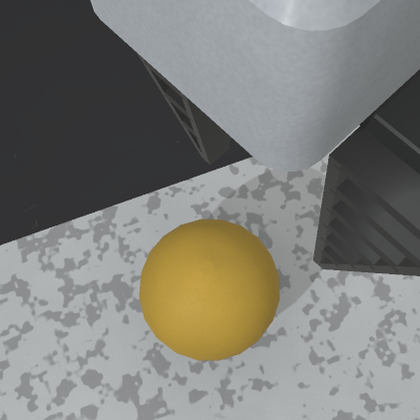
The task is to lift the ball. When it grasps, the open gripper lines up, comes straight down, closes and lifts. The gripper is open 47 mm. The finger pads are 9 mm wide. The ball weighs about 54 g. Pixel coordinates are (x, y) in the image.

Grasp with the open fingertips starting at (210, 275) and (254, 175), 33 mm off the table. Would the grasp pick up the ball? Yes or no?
No
